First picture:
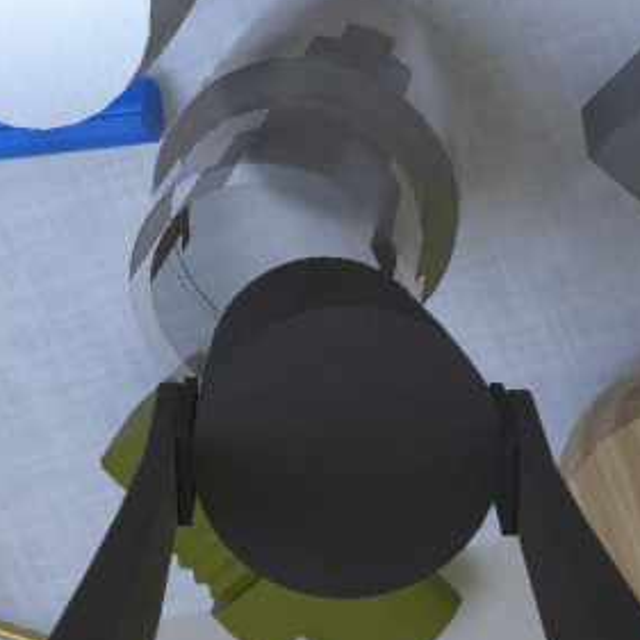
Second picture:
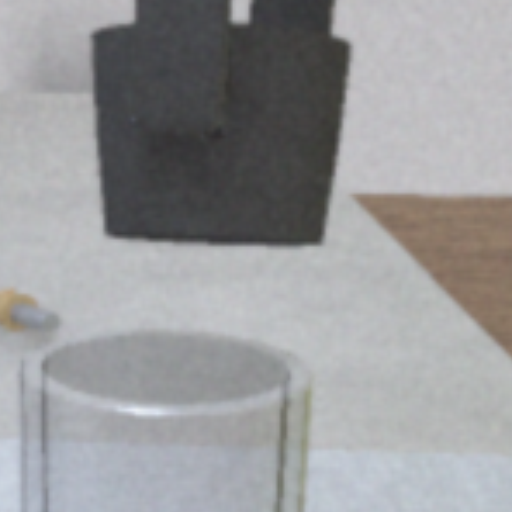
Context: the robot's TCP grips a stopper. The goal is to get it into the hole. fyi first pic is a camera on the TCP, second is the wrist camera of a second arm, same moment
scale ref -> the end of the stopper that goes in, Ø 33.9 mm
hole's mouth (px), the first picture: (265, 295)
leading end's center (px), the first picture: (322, 367)
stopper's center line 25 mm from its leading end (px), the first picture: (346, 450)
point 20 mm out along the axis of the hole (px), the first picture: (239, 358)
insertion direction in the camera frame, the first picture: [0.24, -0.24, 0.94]
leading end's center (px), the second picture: (213, 240)
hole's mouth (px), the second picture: (166, 367)
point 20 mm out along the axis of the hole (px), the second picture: (169, 221)
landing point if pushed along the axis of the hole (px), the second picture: (209, 351)
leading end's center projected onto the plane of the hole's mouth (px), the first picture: (337, 316)

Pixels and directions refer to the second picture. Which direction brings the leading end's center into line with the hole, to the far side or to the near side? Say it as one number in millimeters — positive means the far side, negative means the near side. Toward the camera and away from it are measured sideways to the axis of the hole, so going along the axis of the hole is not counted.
-8.9

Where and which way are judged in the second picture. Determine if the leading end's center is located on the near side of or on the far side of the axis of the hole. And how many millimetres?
far side, 8.9 mm

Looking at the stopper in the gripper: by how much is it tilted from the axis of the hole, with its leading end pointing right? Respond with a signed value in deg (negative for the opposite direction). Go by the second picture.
-0.2

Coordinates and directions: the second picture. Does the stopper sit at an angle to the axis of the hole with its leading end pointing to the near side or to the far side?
near side

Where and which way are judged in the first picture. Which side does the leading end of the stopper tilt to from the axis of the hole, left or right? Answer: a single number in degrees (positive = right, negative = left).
-11.3

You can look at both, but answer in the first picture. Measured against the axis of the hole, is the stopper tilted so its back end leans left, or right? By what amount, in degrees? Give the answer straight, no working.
right, 11.3 degrees
